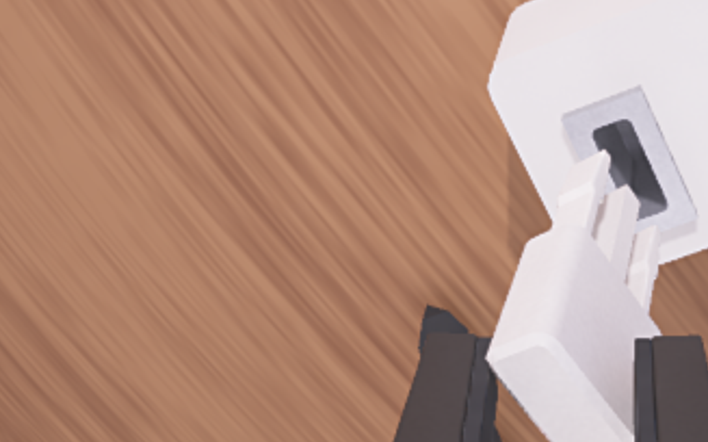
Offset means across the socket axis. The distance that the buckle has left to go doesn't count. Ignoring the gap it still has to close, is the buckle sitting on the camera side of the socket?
Yes

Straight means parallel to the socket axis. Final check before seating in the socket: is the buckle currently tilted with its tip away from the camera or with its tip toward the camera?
It is tilted with its tip 2° toward the camera.

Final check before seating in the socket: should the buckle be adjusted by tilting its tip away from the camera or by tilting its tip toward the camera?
It should be adjusted by tilting its tip 2° away from the camera.

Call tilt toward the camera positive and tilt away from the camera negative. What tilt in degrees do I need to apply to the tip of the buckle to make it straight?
-2°

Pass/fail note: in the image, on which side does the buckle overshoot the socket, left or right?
Left

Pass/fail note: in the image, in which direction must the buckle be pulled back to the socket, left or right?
Right

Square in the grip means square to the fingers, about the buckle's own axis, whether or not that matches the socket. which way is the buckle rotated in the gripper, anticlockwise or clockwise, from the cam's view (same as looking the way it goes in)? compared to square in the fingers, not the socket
anticlockwise

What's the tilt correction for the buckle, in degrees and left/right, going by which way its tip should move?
5° left

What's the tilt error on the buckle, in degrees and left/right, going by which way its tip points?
5° right

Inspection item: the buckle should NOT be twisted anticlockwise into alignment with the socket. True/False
True
